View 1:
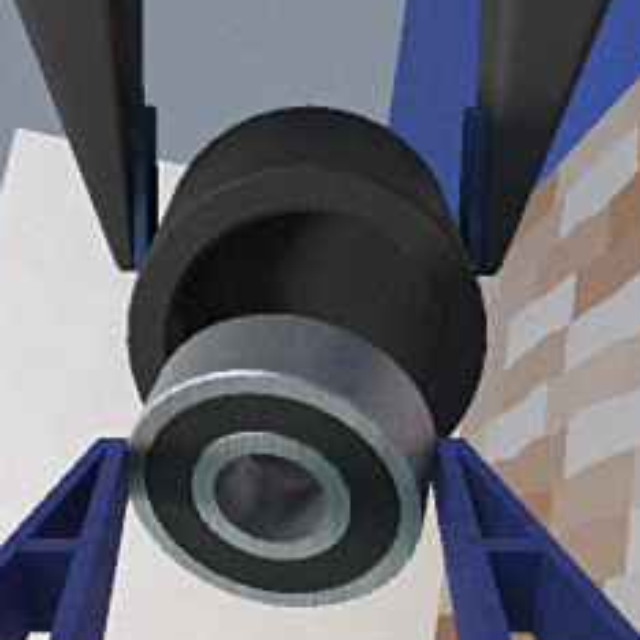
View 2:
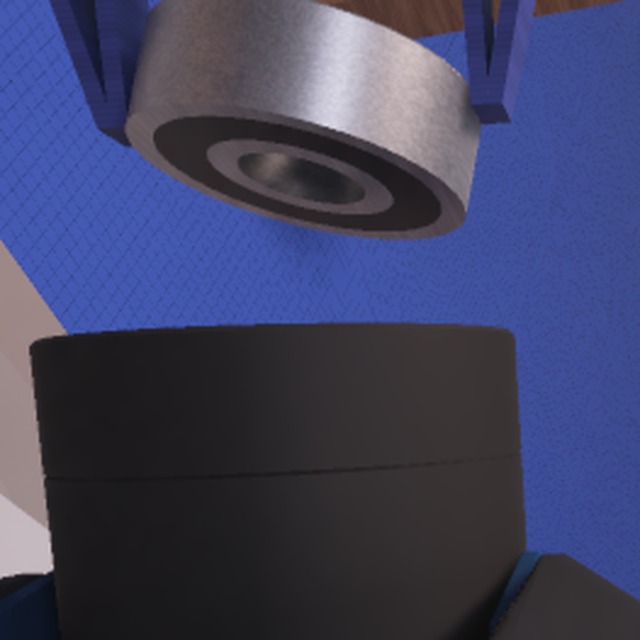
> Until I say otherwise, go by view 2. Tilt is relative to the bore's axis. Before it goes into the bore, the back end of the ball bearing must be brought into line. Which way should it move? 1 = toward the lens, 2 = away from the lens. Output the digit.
1
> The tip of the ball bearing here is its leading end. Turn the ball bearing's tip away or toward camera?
away
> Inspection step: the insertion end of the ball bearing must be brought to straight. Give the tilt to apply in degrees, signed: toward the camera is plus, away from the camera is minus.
-9°
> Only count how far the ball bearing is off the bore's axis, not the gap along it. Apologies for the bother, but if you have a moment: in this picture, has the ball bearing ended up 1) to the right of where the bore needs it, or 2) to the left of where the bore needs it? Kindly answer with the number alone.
1
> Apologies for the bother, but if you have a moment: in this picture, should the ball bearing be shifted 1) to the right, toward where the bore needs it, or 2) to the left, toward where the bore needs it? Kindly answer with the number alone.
2
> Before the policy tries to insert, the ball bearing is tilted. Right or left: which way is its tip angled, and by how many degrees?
Left, 14 degrees
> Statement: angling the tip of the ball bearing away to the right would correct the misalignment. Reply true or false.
true
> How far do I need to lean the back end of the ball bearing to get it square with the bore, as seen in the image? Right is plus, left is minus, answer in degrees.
-14°
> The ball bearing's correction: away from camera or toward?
Toward the camera.
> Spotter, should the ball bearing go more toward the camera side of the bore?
Yes
